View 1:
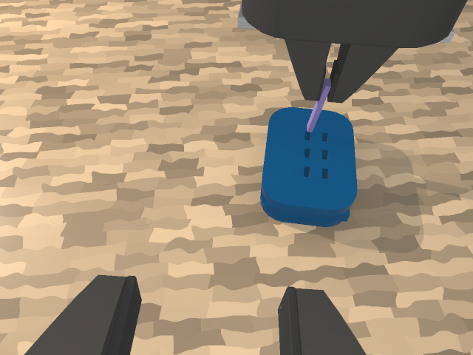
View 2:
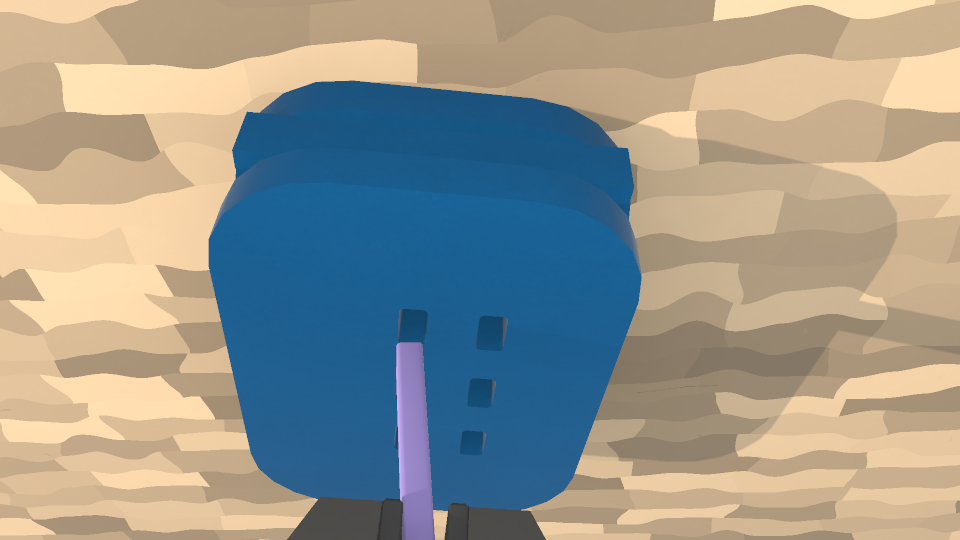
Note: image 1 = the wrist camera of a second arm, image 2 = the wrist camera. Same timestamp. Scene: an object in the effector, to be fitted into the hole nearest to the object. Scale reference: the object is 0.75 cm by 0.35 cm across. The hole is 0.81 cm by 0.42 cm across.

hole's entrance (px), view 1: (308,135)
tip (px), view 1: (309,128)
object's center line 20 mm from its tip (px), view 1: (318,105)
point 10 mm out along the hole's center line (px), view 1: (310,125)
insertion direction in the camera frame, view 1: [0.01, 0.58, 0.81]
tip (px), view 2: (409,360)
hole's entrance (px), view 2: (412,327)
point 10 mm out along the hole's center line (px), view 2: (406,383)
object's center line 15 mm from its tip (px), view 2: (413,451)
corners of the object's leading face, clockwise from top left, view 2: (396,342), (422,342), (420,376), (396,377)
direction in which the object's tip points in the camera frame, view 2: [-0.10, -0.69, 0.71]
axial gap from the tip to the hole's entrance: 6.5 mm
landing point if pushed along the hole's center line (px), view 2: (413,324)
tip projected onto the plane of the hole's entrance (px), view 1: (308,134)

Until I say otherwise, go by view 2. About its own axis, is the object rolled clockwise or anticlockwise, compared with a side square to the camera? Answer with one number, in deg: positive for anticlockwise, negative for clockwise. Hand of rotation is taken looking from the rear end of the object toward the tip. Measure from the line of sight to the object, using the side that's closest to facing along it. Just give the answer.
-3

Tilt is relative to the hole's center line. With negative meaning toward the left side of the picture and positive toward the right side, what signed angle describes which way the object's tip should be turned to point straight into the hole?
+7°

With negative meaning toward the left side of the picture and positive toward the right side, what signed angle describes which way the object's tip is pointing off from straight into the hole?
-7°

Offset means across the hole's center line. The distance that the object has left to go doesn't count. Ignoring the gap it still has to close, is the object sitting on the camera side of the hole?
Yes

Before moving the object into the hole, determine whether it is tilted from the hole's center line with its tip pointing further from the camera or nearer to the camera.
further

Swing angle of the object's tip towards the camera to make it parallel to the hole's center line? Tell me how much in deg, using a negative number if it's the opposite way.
+4
